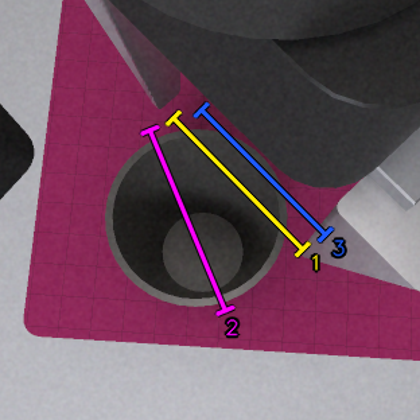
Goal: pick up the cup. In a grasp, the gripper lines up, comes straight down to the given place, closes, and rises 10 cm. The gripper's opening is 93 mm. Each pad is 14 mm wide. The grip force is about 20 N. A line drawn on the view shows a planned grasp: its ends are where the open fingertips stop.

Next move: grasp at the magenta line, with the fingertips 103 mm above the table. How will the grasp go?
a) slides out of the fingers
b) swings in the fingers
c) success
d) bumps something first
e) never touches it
e
